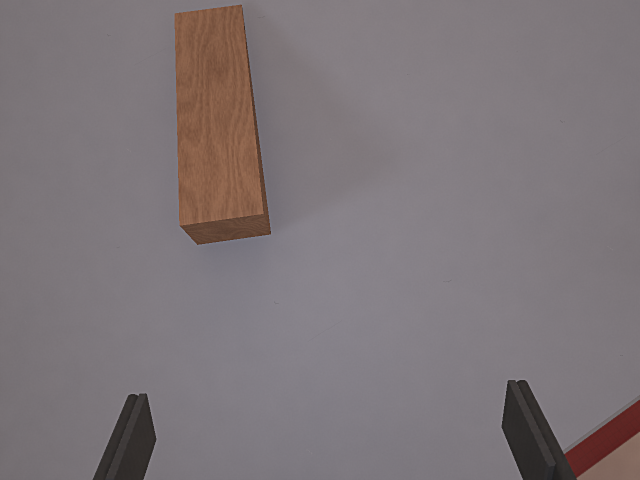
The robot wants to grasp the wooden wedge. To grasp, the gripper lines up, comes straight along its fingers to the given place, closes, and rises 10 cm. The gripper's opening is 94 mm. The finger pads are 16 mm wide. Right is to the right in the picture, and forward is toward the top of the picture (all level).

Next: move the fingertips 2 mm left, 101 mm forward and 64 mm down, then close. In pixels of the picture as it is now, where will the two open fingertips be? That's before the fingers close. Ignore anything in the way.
(208, 155) and (433, 147)

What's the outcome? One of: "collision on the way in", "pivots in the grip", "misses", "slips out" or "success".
collision on the way in

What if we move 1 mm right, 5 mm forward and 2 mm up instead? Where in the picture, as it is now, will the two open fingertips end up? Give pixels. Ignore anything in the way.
(156, 398) and (509, 385)

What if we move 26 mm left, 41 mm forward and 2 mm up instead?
(69, 263) and (403, 251)
